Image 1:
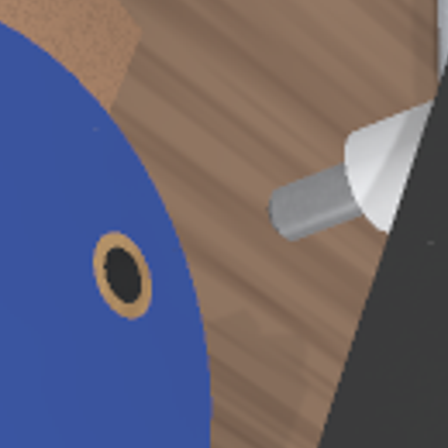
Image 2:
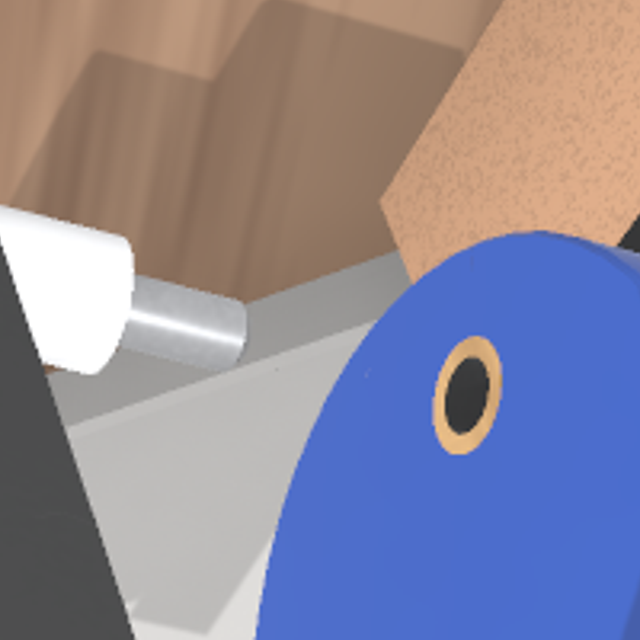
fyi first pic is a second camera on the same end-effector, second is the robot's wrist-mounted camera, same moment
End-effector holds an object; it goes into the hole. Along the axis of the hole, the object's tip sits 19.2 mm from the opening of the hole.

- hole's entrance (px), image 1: (123, 275)
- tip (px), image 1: (278, 217)
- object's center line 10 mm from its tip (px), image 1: (364, 184)
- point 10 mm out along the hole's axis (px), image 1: (202, 244)
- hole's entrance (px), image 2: (466, 395)
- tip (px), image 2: (239, 338)
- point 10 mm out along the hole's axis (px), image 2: (349, 365)
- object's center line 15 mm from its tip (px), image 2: (53, 291)
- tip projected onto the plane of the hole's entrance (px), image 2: (468, 395)
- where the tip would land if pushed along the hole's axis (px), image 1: (123, 276)
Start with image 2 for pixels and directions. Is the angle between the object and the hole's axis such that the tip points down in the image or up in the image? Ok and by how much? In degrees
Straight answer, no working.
0 degrees
